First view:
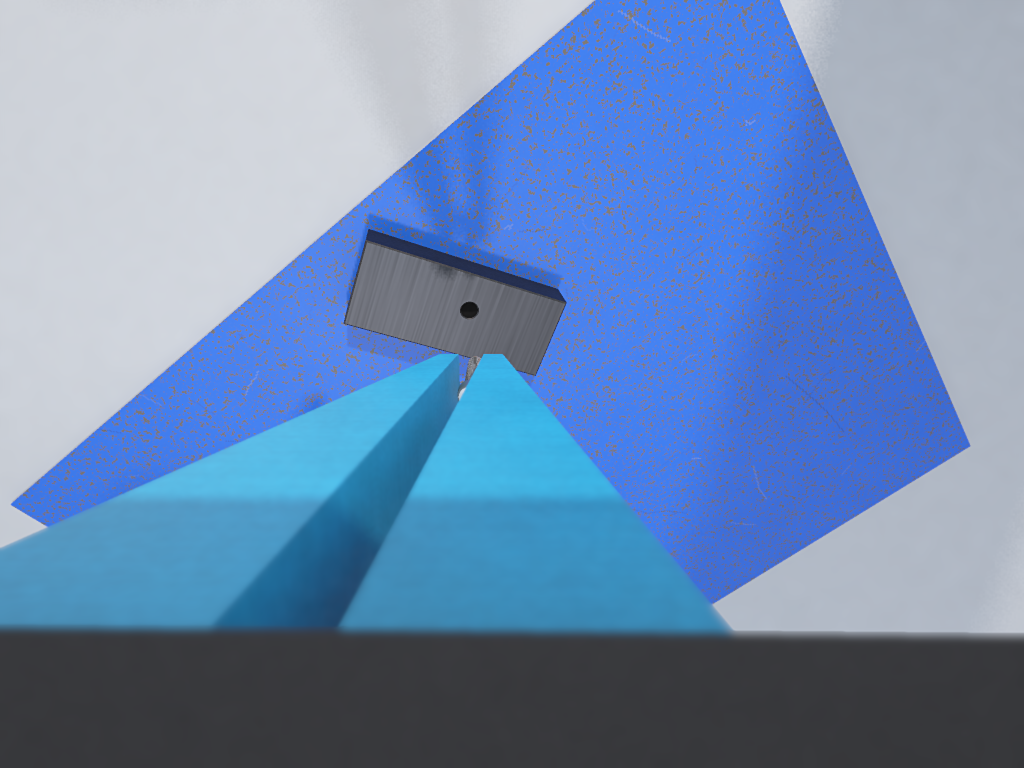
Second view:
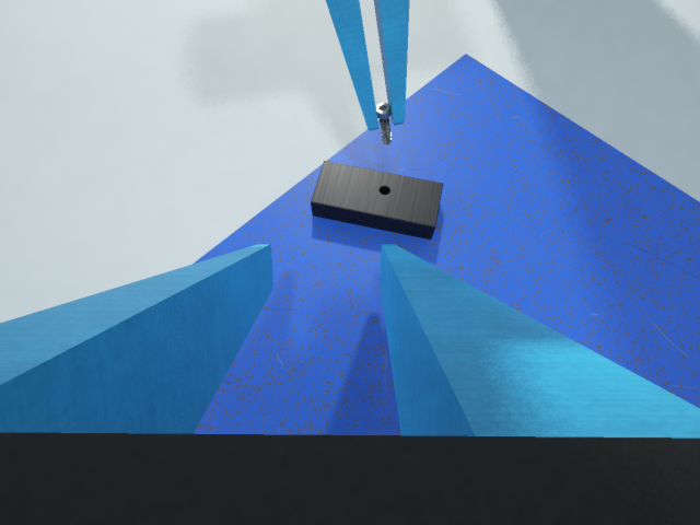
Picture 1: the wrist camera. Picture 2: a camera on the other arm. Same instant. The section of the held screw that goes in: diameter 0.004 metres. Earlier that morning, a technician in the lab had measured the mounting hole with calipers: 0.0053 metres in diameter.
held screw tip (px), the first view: [475, 363]
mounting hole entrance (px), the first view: [469, 310]
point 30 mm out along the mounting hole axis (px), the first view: [479, 351]
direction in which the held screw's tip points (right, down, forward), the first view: [0.02, -0.43, 0.90]
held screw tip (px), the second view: [387, 141]
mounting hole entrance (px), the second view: [384, 190]
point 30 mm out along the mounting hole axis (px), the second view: [389, 151]
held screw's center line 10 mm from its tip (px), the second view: [384, 125]
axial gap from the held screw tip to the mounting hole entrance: 37 mm
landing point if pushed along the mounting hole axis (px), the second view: [381, 190]
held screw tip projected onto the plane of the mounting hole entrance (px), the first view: [464, 310]
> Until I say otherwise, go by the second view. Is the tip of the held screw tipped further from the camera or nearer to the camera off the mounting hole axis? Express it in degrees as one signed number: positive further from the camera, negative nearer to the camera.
0
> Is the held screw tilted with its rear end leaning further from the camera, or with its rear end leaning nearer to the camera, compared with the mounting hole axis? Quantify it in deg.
0°
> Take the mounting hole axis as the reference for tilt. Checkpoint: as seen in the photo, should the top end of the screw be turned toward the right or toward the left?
right
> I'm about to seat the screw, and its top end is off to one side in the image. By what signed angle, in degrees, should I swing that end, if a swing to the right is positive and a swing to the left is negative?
9°
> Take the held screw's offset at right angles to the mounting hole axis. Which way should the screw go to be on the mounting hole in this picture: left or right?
right
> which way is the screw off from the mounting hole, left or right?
left
